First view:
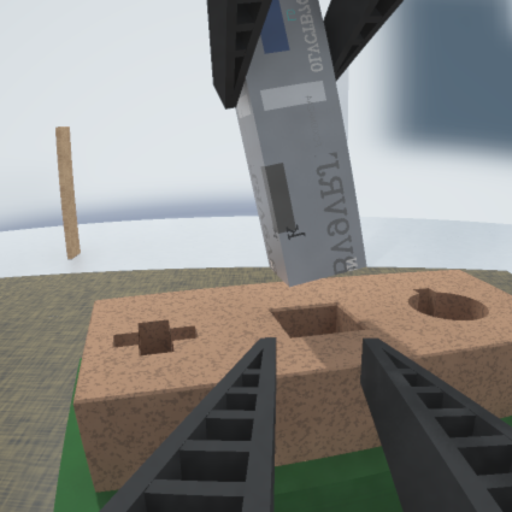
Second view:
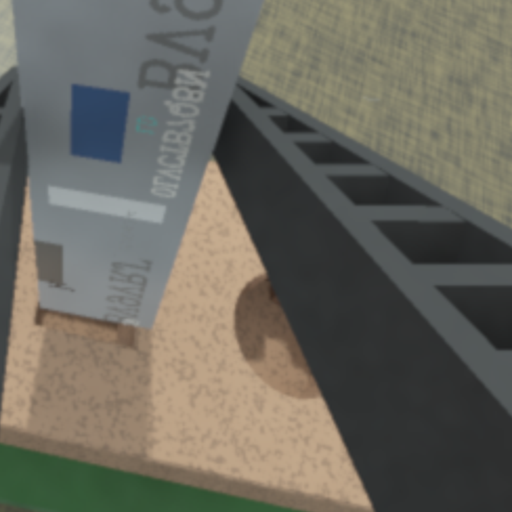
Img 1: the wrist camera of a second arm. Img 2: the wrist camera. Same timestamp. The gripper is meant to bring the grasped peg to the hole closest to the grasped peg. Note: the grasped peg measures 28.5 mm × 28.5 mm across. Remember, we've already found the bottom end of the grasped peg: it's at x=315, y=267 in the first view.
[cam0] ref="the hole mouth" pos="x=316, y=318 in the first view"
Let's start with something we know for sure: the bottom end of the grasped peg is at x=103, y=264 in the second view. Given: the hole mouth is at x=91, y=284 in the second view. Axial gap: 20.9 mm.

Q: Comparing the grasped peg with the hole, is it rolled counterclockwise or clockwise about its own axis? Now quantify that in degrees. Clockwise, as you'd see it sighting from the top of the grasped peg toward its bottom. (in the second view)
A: Clockwise, 1 degree
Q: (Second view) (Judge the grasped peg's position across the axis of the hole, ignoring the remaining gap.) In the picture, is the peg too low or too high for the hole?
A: It's too low in the picture.
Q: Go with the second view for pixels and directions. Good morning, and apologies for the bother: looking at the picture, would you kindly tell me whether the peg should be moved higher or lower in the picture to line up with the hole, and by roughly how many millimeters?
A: Higher, by 0.9 mm
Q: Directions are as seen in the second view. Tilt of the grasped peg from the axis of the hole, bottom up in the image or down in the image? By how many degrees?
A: Down, 4 degrees
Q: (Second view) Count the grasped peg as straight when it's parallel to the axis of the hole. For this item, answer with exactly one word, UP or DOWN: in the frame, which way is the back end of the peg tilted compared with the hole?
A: UP
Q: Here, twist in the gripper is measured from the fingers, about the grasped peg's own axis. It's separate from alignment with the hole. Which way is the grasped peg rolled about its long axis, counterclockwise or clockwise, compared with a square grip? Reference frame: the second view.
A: Clockwise
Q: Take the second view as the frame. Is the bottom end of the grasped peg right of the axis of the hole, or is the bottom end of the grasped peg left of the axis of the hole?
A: Left
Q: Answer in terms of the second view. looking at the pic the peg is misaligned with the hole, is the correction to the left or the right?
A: to the right
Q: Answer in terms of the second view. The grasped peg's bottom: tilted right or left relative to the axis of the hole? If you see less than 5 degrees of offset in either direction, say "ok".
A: Right
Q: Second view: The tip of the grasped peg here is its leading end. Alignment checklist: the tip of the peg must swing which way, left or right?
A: left
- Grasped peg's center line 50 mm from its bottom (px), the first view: x=289, y=131
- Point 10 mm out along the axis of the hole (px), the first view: x=317, y=293
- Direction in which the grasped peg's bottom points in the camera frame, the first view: [0.20, 0.88, 0.43]
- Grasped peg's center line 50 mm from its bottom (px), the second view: x=115, y=169
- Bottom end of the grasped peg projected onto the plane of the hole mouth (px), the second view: x=87, y=287
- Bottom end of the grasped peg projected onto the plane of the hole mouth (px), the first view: x=314, y=319
